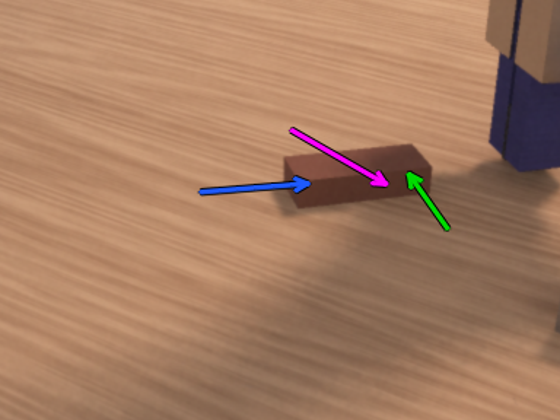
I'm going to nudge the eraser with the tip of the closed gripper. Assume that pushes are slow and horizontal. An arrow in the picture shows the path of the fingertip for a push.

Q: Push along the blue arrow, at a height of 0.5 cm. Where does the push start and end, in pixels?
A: From (201, 192) to (307, 183)

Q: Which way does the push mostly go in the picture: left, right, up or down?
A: right

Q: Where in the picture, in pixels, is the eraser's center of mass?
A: (357, 175)

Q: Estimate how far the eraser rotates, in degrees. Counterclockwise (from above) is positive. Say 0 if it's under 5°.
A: 0
